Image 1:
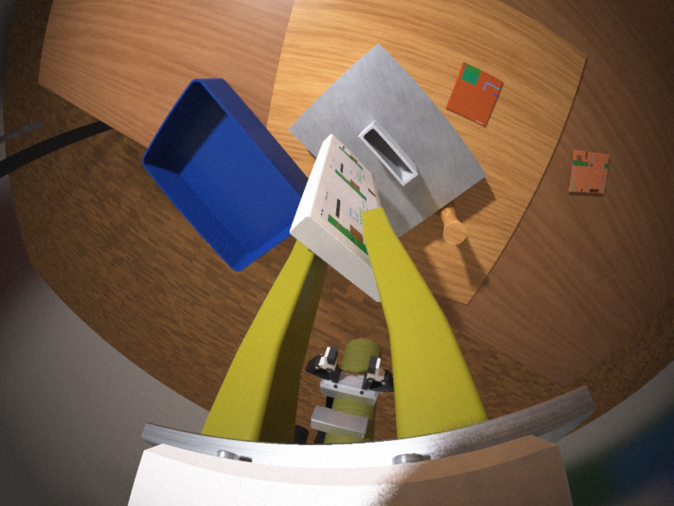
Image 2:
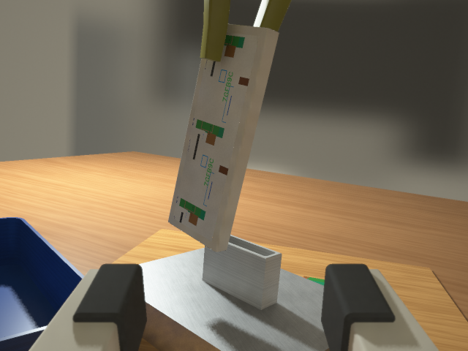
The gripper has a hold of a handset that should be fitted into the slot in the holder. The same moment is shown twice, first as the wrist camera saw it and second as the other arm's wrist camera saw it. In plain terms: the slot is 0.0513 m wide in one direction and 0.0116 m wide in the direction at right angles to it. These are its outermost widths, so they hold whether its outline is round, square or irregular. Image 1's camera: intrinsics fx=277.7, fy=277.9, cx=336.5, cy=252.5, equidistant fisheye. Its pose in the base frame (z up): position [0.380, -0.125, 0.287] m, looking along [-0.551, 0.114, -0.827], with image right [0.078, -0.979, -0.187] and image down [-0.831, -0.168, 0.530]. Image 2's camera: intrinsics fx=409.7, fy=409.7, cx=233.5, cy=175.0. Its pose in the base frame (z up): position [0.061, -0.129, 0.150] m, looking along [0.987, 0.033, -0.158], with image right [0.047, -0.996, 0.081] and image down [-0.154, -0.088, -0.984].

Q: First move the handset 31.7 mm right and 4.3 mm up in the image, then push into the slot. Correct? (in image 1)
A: Not yet. Swing the handset's tail end 8 deg left and 4 deg up in the image, pivoting on its tip. Then make that move, and slide it straight in.
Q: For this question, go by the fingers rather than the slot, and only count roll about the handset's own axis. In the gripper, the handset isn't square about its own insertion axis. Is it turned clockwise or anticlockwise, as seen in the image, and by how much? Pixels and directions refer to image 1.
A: anticlockwise, 28°
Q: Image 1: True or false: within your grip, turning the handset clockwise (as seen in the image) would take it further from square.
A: False
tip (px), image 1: [349, 159]
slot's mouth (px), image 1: [388, 155]
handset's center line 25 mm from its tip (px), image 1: [349, 169]
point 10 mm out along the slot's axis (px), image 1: [388, 158]
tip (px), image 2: [196, 235]
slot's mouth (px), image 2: [242, 243]
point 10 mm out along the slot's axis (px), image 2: [243, 229]
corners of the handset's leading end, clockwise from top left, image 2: [166, 221], [178, 220], [227, 250], [215, 252]
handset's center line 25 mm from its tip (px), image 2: [203, 200]
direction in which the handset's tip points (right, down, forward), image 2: [-0.22, 0.95, 0.21]
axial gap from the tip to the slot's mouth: 5.0 mm
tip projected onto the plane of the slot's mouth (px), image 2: [195, 242]
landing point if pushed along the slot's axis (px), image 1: [350, 157]
